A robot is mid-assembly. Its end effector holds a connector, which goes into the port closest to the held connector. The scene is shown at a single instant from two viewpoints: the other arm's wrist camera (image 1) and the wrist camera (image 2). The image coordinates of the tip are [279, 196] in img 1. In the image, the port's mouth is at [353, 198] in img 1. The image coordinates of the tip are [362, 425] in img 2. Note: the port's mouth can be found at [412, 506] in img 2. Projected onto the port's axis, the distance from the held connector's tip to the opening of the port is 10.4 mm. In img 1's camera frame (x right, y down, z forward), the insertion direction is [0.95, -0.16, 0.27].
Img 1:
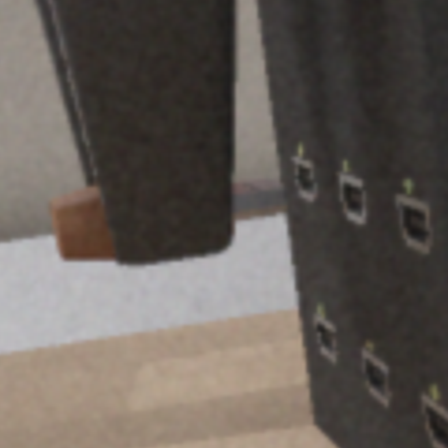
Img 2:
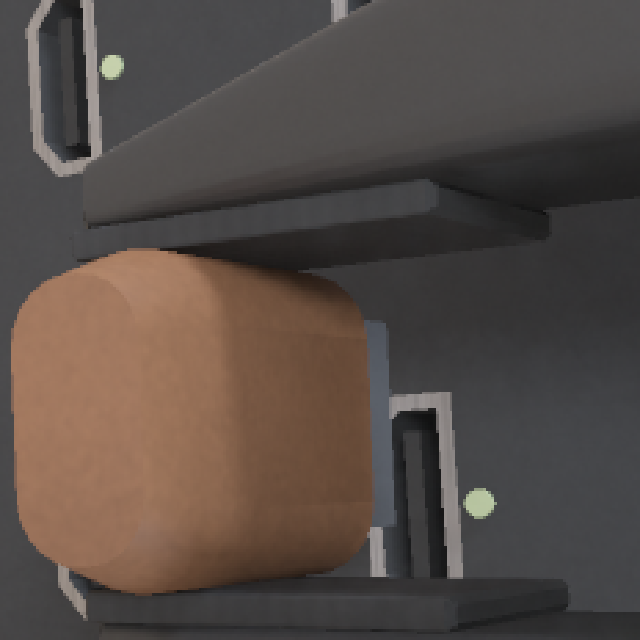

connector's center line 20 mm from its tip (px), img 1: [153, 215]
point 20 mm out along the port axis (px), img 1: [226, 218]
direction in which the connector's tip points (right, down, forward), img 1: [0.95, -0.16, 0.27]
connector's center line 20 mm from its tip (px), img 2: [214, 422]
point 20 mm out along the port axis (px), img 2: [281, 514]
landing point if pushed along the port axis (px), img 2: [425, 426]
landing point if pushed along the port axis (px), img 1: [343, 186]

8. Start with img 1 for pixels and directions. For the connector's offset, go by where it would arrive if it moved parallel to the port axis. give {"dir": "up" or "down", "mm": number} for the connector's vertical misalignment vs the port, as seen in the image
{"dir": "up", "mm": 2.2}

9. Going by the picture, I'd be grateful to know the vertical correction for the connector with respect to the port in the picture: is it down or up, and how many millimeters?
Down, 2.2 mm

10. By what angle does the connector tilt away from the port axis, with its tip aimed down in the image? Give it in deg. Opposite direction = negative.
0

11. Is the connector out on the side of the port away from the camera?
Yes

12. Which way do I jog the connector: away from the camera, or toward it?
toward

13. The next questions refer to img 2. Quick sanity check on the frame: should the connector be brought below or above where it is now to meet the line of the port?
Below
